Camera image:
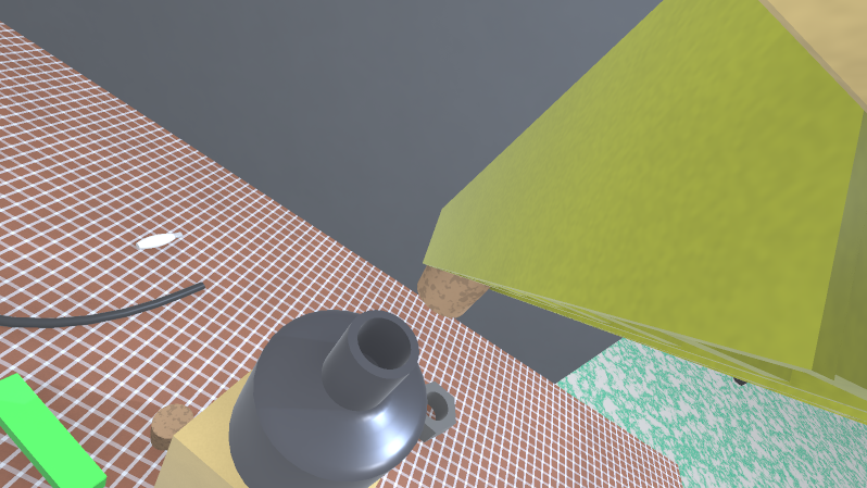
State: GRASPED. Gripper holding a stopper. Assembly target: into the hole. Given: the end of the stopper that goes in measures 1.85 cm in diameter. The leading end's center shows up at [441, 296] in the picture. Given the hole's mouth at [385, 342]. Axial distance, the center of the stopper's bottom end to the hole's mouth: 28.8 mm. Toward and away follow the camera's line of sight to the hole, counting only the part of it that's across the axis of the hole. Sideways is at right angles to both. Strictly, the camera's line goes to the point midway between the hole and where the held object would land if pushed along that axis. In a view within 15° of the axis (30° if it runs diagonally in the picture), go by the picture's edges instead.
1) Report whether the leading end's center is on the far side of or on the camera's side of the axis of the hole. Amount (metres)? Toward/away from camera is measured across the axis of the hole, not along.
far side, 0.0025 m
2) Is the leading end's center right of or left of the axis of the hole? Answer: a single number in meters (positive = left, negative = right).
-0.0039
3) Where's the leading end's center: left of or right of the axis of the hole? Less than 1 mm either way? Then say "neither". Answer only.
right
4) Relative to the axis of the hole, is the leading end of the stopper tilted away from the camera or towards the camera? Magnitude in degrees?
towards, 5 degrees
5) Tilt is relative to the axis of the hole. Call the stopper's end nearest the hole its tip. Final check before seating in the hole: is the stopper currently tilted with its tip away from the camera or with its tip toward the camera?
It is tilted with its tip 5° toward the camera.
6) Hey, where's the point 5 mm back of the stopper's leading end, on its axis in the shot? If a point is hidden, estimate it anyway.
[450, 284]
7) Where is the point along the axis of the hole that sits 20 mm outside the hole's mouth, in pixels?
[413, 308]
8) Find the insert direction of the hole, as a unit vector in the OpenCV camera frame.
[-0.53, 0.64, 0.56]
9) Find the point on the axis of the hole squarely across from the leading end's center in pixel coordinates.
[428, 291]
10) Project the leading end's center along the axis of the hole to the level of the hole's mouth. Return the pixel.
[397, 345]
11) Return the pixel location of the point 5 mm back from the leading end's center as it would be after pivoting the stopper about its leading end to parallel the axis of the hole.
[450, 286]
